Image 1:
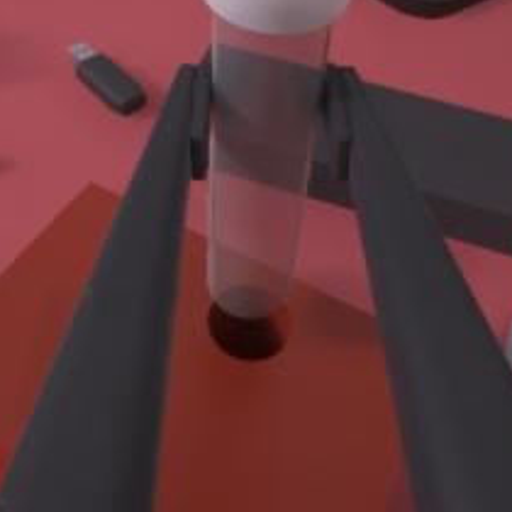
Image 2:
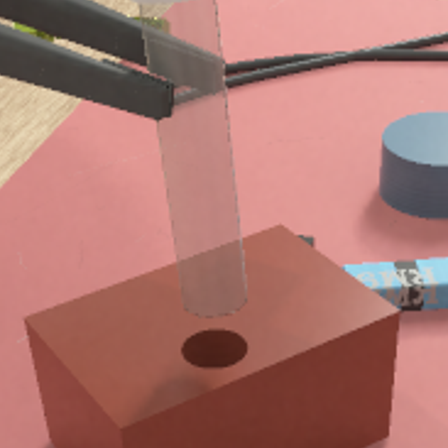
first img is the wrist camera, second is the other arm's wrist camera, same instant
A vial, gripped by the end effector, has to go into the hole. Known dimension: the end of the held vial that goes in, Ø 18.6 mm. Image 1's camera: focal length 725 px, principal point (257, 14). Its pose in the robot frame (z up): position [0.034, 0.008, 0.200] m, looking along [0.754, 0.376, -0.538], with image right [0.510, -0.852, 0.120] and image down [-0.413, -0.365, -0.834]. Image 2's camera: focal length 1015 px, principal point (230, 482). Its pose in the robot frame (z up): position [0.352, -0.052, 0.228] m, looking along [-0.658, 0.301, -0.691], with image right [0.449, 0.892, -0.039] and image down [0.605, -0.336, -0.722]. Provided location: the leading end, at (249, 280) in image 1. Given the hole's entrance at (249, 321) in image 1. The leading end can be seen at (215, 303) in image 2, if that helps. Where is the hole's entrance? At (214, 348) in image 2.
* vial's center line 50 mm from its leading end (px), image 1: (263, 128)
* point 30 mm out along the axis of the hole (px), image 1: (266, 234)
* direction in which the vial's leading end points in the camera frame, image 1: [-0.06, 0.77, 0.64]
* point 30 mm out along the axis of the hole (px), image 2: (209, 259)
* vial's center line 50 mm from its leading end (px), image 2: (193, 127)
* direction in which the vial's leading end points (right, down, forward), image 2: [0.11, 0.79, 0.60]
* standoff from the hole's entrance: 14.7 mm
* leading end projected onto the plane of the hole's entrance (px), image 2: (218, 345)
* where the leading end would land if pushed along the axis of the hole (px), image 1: (242, 320)
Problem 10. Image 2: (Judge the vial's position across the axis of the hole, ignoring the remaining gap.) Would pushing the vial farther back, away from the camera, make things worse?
Yes
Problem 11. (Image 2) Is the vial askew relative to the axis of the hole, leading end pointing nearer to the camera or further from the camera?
nearer
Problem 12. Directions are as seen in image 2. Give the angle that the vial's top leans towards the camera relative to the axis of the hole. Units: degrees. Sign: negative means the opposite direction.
-7
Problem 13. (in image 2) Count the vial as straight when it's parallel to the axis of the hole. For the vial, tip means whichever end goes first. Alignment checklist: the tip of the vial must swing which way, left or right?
left
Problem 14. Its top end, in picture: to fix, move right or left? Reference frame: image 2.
right
